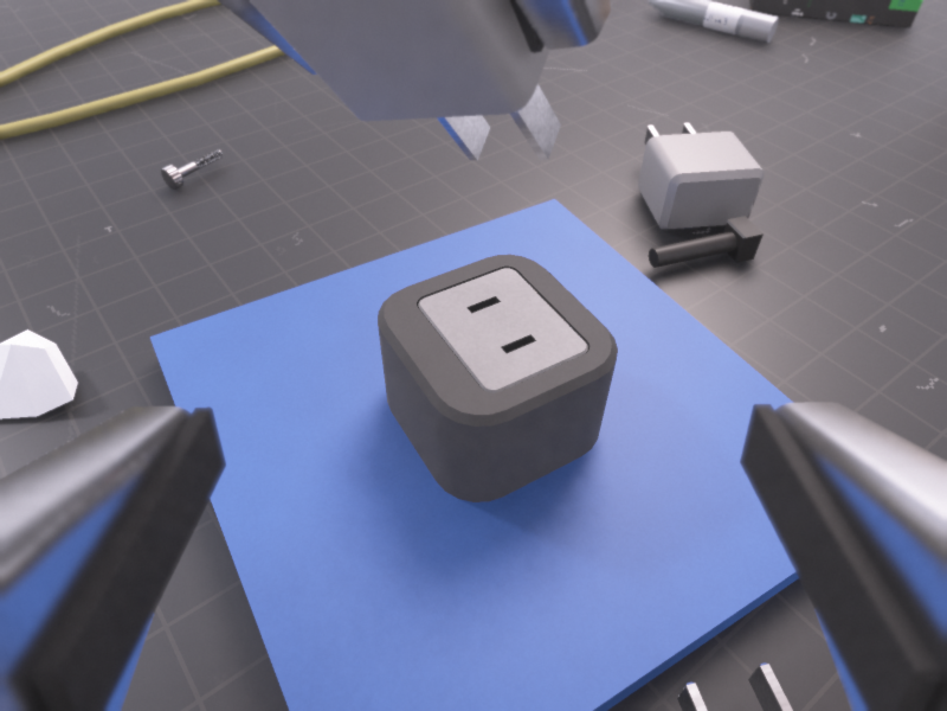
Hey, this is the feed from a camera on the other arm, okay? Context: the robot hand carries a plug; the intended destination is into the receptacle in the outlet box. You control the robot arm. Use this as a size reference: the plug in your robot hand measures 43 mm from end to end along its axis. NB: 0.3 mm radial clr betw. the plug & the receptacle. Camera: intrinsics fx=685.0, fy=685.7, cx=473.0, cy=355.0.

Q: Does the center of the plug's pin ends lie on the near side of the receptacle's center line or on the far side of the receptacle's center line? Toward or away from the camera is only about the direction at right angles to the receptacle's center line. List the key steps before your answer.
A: Tip at (515,144), receptacle at (500,323)
Gap along the axis ≈ 37.3 mm
Pushed straight in, it lands at (504,319)
Its miss has a component of 4.7 px to the far side
Scale that way ≈ 3.54 px/mm
Offset = 4.7 / 3.54 = 1.3 mm
=> Far side

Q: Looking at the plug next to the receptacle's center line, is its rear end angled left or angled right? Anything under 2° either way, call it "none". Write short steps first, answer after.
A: Tip at (515,144)
20 mm back along its center line: (452,51)
If it were straight, that would be at (523,9)
The difference has a component of 67.9 px left
At about 7.48 px/mm, that's 67.9 / 7.48 = 9.1 mm
Its rear end leans asin(9.1 / 20) = 27° that way, so its tip points right
=> Left

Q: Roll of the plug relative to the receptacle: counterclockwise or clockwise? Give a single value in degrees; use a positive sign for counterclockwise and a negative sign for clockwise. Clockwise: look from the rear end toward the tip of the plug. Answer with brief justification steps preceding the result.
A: Across its tip, its midline runs from (508,161) to (521,127)
Matched to the receptacle, that would run from (500,159) to (529,130)
So it's rolled about 33° counterclockwise
=> 33

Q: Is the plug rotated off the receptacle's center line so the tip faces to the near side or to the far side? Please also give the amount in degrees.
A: Far side, 21°

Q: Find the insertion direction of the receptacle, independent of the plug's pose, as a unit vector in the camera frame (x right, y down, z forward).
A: [-0.01, 0.69, 0.72]

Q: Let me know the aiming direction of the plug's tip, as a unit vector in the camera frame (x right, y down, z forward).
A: [0.47, 0.37, 0.80]
